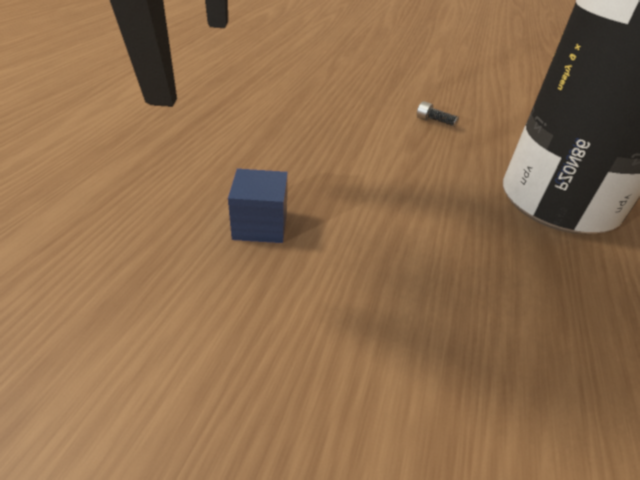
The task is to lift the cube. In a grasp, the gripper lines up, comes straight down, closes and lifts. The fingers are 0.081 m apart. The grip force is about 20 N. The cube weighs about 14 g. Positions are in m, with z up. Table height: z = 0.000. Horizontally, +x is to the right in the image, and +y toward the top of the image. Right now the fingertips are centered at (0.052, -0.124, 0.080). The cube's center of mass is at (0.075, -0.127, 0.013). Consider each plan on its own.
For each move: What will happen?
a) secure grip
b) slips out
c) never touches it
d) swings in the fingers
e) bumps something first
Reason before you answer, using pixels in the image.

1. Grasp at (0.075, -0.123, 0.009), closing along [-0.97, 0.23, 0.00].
Open fingertips: (184, 192) and (338, 222)
Their height above the table: 0.009 m
Way in: clear.
The fingers overlap it by 0.016 m from their tips.
Width at the pads: 0.027 m
Once gripped, the pads press on it about 10° from head-on.
Weight: about 14 g
Center of mass: (259, 205), 0.004 m horizontally from the middle of where it's gripped
The pads can hold that.
Answer: a

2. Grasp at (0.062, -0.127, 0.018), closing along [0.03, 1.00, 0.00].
Open fingertips: (213, 253) and (245, 153)
Their height above the table: 0.018 m
Way in: clear.
The fingers overlap it by 0.007 m from their tips.
Width at the pads: 0.024 m
Once gripped, the pads press on it head-on.
Weight: about 14 g
Center of mass: (259, 205), 0.012 m horizontally from the middle of where it's gripped
The pads can hold that.
Answer: a

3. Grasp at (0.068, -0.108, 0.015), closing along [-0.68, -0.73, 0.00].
Open fingertips: (181, 211) and (304, 153)
Their height above the table: 0.015 m
Way in: clear.
The fingers overlap it by 0.010 m from their tips.
They meet a corner or a slope.
That's too steep for friction to hold.
Answer: b

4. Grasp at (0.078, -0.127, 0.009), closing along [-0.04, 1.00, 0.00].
Open fingertips: (269, 168) and (261, 271)
Their height above the table: 0.009 m
Way in: clear.
The fingers overlap it by 0.016 m from their tips.
Width at the pads: 0.025 m
Once gripped, the pads press on it head-on.
Weight: about 14 g
Center of mass: (259, 205), 0.003 m horizontally from the middle of where it's gripped
The pads can hold that.
Answer: a

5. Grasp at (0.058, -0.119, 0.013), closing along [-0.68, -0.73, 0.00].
Open fingertips: (153, 229) and (285, 165)
Their height above the table: 0.013 m
Way in: clear.
The fingers overlap it by 0.012 m from their tips.
They meet a corner or a slope.
That's too steep for friction to hold.
Answer: b

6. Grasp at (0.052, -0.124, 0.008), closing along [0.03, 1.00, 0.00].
Open fingertips: (193, 263) and (229, 163)
Their height above the table: 0.008 m
Way in: clear.
Between the pads: nothing. They close 0.006 m to the side of it.
Answer: c

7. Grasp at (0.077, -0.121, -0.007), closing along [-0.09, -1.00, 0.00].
Open fingertips: (248, 286) and (277, 187)
Their height above the table: -0.007 m
Way in: a finger hits the table at (284, 175).
Answer: e

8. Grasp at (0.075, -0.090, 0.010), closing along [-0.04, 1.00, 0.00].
Open fingertips: (270, 135) and (262, 214)
Their height above the table: 0.010 m
Way in: a finger hits the cube at (254, 192).
Answer: e
